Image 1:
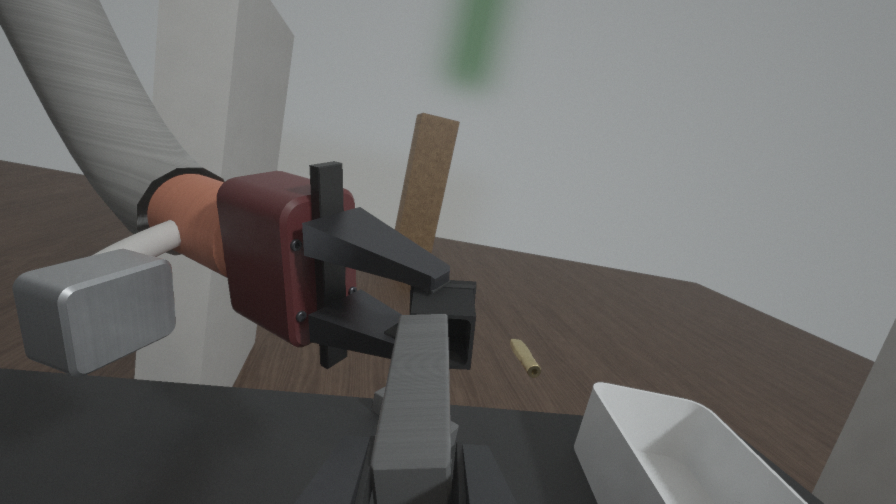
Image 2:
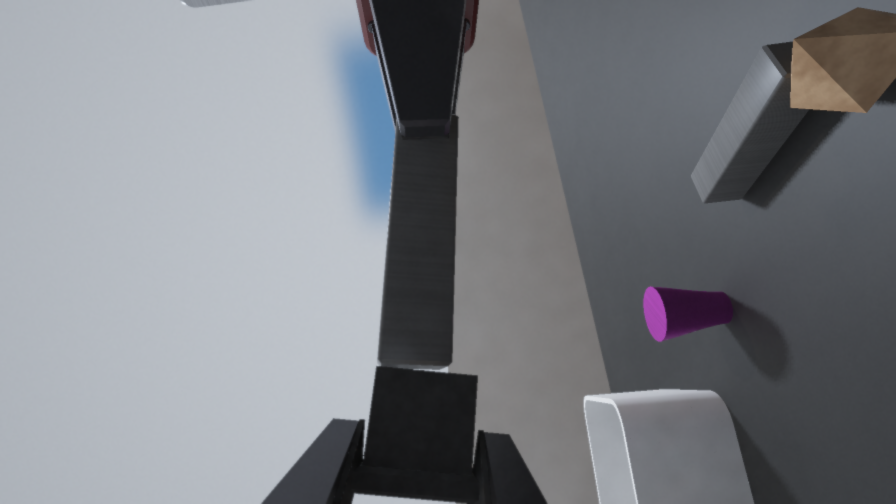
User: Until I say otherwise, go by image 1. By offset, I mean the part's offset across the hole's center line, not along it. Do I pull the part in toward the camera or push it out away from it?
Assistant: Push it out away from the camera, 3.6 mm.

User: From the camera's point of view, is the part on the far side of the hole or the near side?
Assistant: The near side

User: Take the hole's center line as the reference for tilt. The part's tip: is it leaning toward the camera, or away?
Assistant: away

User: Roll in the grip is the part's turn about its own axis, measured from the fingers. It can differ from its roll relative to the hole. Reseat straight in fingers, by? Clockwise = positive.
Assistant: +7°

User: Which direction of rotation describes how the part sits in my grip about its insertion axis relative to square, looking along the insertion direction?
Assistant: Counterclockwise

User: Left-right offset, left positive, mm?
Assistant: 6.0 mm

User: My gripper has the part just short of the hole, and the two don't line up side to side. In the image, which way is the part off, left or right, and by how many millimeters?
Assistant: Left, 6.0 mm

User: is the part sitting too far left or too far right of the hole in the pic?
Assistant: too far left

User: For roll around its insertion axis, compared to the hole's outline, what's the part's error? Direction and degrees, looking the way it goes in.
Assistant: Counterclockwise 6°

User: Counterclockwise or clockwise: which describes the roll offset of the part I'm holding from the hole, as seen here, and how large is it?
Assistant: Counterclockwise, 6°.
